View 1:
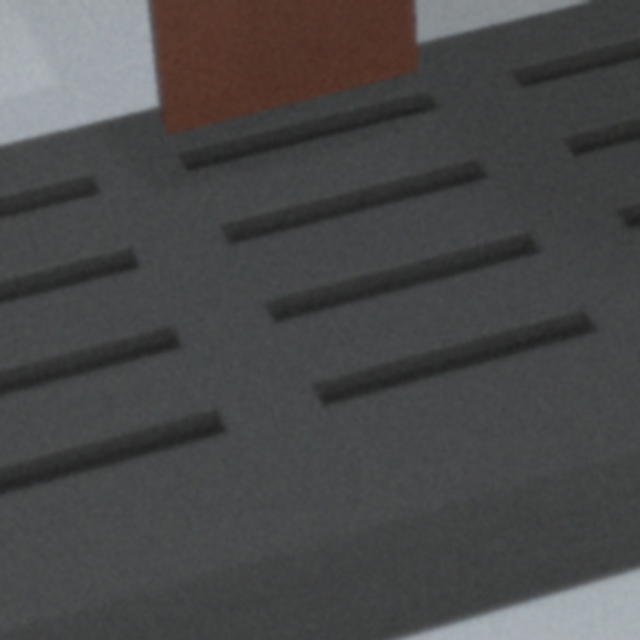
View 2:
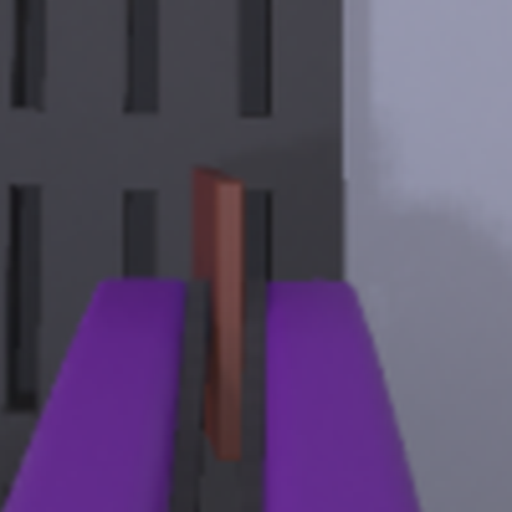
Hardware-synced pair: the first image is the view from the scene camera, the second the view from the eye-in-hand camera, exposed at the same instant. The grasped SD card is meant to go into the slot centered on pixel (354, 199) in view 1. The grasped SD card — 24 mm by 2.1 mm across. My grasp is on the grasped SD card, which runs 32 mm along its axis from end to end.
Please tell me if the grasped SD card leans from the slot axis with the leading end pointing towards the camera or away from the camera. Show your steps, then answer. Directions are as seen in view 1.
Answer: If it were straight, the grasped SD card would be seen about 55° from end-on
It's seen about 58° from end-on
Its tail end leans 58 - 55 = 3° away from the camera, so its leading end points towards the camera
So: Towards
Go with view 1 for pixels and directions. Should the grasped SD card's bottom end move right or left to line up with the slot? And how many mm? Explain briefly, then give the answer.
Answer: Leading end at [290, 98], slot at [354, 199]
Gap along the axis ≈ 8.1 mm
Pushed straight in, it lands at [293, 171]
Its miss has a component of 60.3 px left
Scale that way ≈ 10.95 px/mm
Offset = 60.3 / 10.95 = 5.5 mm
So: Right, 5.5 mm
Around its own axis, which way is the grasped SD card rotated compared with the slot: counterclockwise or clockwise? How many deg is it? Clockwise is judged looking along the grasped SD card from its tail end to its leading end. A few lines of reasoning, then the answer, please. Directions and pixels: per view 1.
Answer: Across its leading end, its midline runs from [164, 131] to [414, 67]
Matched to the slot, that would run from [164, 131] to [414, 67]
So it's rolled about 0°
So: 0°
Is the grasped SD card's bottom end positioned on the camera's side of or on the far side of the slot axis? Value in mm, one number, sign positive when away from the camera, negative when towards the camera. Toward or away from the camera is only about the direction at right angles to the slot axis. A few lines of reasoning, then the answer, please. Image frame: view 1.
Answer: Leading end at [290, 98], slot at [354, 199]
Gap along the axis ≈ 8.1 mm
Pushed straight in, it lands at [293, 171]
Its miss has a component of 30.0 px away from the camera
Scale that way ≈ 6.66 px/mm
Offset = 30.0 / 6.66 = 4.5 mm
So: 4.5
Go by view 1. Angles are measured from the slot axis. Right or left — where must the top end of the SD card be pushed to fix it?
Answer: It must be pushed to the right.
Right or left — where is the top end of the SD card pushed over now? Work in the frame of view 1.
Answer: It is pushed over to the left.
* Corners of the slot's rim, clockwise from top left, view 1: [218, 222], [475, 156], [489, 176], [230, 243]
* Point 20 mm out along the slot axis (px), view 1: [350, 12]
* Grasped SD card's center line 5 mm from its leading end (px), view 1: [287, 50]
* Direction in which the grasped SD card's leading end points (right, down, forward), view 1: [0.07, 0.75, 0.66]
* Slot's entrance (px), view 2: [140, 305]
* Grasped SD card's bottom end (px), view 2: [201, 282]
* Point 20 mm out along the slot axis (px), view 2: [134, 332]
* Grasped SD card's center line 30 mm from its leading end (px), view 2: [228, 319]
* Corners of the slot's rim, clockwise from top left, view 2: [125, 190], [157, 191], [155, 418], [123, 417]
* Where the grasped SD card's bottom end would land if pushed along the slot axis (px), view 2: [200, 273]
